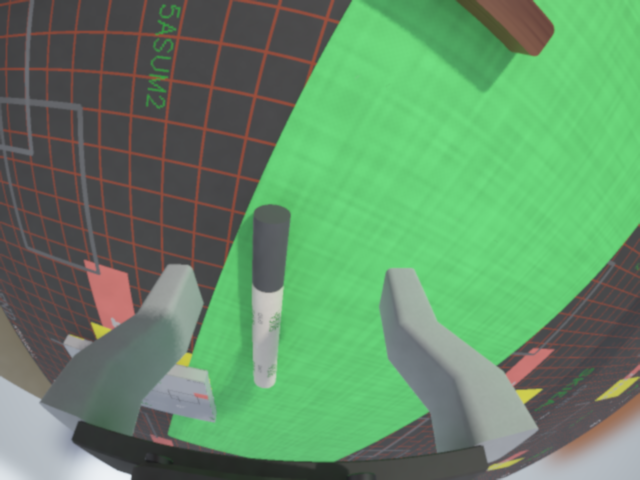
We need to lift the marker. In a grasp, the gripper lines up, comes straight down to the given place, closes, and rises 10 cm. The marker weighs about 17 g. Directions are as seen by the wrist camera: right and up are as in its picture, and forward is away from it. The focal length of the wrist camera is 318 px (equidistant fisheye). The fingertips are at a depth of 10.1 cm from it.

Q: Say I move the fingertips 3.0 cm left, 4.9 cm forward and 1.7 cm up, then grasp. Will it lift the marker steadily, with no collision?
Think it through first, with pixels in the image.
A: Open fingertips: (179, 238) and (299, 239)
Their height above the table: 0.2 cm
Way in: clear.
The fingers overlap it by 1.4 cm from their tips.
Width at the pads: 1.5 cm
Once gripped, the pads press on it head-on.
Weight: about 17 g
Center of mass: (266, 319), 5.2 cm horizontally from the middle of where it's gripped
The pads can hold that.
Answer: Yes

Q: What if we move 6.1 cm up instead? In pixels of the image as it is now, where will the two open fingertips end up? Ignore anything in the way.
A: (203, 111) and (378, 108)

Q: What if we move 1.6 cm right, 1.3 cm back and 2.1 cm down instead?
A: (237, 363) and (438, 362)
